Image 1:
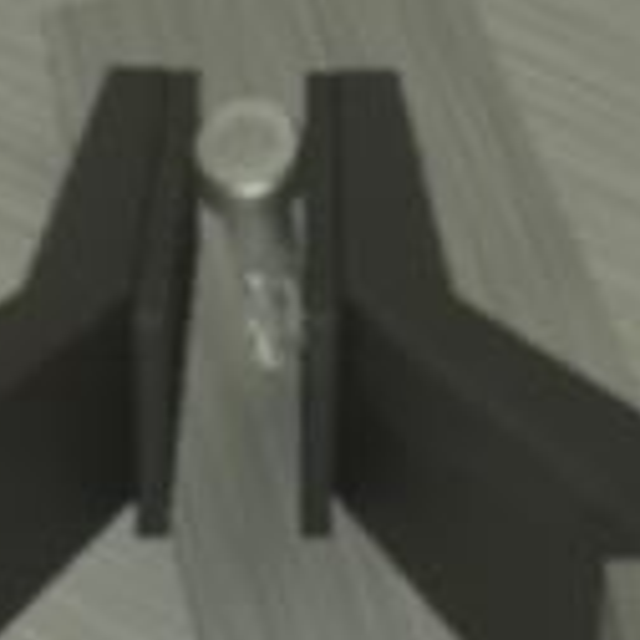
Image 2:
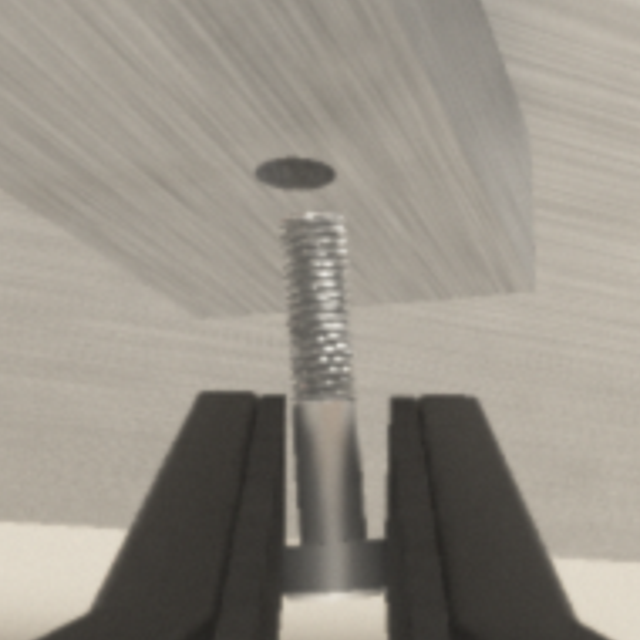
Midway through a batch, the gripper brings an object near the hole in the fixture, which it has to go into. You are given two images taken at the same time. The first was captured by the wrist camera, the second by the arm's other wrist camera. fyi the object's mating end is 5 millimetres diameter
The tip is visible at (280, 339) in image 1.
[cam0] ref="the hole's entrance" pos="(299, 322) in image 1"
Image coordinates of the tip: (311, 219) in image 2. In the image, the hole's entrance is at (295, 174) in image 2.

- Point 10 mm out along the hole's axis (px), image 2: (292, 295)
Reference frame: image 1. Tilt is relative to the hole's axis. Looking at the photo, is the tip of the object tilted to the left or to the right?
To the right.
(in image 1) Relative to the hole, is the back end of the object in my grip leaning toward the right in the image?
No
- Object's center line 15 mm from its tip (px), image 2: (325, 420)
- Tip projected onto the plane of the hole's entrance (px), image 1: (280, 363)
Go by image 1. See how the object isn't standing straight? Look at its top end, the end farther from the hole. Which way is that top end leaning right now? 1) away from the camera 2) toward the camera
1
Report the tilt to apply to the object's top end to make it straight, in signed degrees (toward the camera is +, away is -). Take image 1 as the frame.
+6°
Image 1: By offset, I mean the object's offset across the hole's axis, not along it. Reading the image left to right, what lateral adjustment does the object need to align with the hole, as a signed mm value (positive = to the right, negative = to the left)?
+1.5 mm
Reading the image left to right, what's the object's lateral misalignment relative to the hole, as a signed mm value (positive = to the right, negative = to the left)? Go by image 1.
-1.5 mm
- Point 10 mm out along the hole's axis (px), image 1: (300, 272)
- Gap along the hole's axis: 5.1 mm
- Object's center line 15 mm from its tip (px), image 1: (263, 238)
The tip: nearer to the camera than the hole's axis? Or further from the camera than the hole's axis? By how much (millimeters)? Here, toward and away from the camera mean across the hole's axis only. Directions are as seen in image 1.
3.4 mm nearer
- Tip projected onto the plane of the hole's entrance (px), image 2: (313, 156)
